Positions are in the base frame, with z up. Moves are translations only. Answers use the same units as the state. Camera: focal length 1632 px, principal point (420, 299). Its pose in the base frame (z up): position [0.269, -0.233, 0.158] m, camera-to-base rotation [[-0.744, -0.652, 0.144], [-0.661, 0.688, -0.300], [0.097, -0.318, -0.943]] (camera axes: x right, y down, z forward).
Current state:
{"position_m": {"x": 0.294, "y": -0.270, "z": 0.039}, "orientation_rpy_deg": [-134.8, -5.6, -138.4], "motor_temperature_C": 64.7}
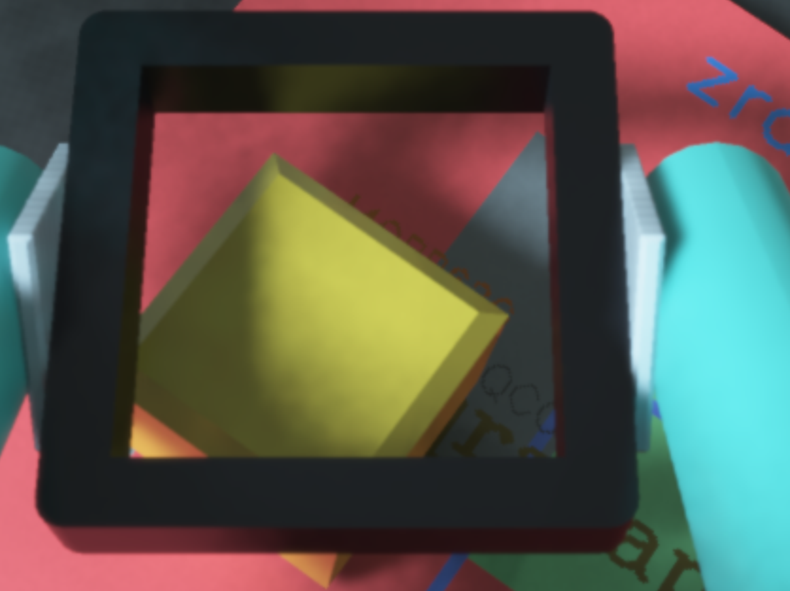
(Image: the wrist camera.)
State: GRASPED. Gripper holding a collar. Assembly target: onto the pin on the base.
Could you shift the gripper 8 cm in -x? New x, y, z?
{"x": 0.214, "y": -0.270, "z": 0.039}

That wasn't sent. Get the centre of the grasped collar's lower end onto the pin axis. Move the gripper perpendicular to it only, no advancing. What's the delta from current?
{"x": 0.001, "y": 0.003, "z": 0.000}
